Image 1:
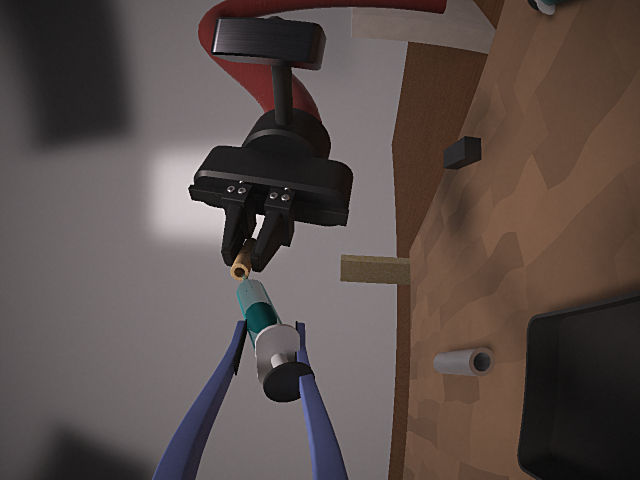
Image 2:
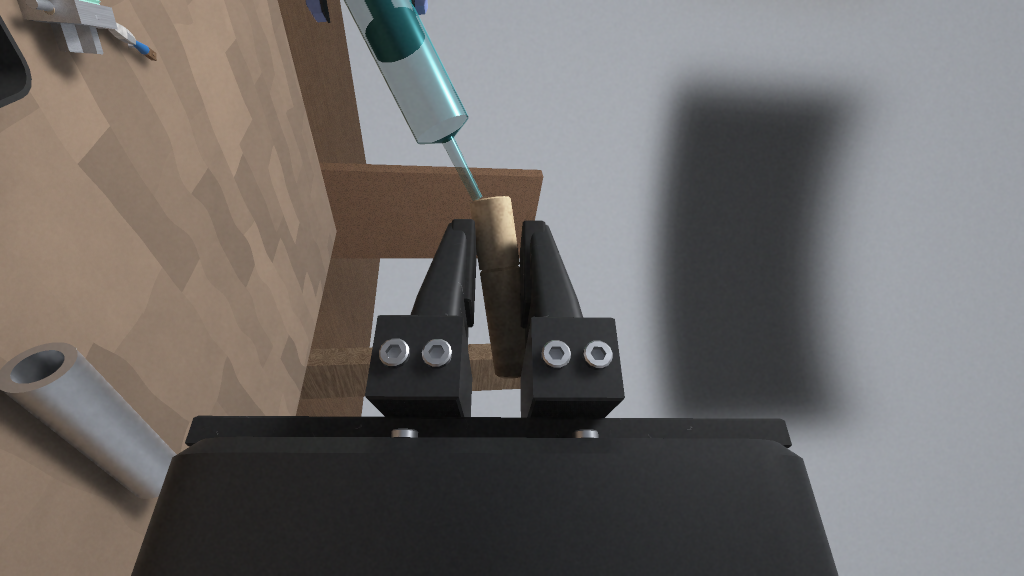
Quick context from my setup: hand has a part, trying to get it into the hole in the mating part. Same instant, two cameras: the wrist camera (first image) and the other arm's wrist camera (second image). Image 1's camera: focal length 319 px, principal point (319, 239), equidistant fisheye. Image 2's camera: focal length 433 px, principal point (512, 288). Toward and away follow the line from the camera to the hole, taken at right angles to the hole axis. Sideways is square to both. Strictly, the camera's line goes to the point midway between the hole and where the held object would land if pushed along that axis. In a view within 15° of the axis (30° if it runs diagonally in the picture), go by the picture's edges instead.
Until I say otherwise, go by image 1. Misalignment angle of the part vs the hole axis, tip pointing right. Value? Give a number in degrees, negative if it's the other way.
-17

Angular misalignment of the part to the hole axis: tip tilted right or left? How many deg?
Left, 17 deg

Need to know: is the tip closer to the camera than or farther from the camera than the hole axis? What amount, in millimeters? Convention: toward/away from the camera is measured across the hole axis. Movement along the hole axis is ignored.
Farther, 0.8 mm

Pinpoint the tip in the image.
(244, 276)

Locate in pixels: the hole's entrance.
(239, 272)

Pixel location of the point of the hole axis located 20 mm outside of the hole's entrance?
(233, 287)

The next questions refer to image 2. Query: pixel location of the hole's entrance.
(489, 199)

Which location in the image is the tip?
(477, 199)

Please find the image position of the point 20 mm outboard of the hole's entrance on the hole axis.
(479, 127)

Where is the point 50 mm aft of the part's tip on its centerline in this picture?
(393, 31)

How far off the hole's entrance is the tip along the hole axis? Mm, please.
0.9 mm

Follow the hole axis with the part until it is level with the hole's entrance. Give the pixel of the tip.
(478, 202)

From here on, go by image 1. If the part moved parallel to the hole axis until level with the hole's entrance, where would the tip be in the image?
(244, 276)
